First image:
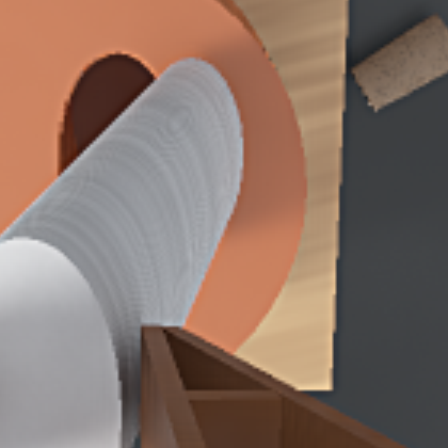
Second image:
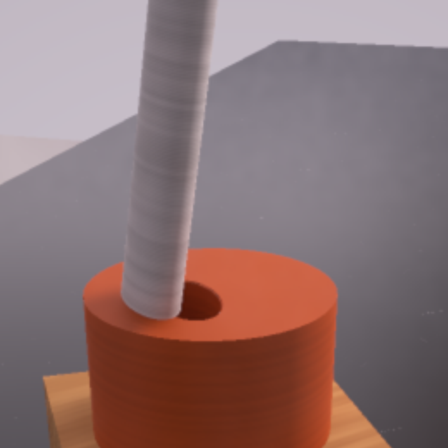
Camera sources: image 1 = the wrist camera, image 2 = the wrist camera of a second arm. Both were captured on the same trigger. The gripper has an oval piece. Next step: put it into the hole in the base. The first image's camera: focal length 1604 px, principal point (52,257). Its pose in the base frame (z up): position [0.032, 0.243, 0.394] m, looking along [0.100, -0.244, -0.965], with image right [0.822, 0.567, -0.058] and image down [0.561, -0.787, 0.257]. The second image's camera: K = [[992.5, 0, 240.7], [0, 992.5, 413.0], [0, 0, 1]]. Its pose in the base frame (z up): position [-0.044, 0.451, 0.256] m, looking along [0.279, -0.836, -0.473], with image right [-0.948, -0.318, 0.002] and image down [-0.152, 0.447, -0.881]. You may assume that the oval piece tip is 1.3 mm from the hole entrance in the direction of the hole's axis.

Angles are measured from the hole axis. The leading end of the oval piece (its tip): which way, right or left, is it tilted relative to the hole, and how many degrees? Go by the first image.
Right, 8°
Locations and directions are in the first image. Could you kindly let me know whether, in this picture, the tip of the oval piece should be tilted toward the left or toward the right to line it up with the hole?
The tip should be tilted toward the left.
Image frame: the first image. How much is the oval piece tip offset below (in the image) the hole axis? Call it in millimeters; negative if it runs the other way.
-0.4
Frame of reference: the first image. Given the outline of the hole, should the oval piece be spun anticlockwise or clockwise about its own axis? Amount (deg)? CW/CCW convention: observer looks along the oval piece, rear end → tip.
0 degrees
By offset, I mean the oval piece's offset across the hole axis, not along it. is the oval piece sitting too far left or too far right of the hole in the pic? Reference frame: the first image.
too far right
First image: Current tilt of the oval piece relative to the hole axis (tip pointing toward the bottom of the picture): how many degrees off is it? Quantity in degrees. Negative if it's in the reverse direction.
1
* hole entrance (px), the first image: (117,155)
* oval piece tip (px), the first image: (190,155)
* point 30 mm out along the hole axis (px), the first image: (113,198)
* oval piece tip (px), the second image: (150,299)
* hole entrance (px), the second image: (188,299)
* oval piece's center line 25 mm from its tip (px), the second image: (159,214)
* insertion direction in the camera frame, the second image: [0.00, 0.88, 0.47]
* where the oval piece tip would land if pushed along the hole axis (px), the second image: (150,303)
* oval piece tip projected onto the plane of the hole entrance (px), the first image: (189,154)
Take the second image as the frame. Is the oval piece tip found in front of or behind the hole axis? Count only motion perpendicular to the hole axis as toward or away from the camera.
in front
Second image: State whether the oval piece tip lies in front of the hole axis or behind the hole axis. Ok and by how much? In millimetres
2.6 mm in front
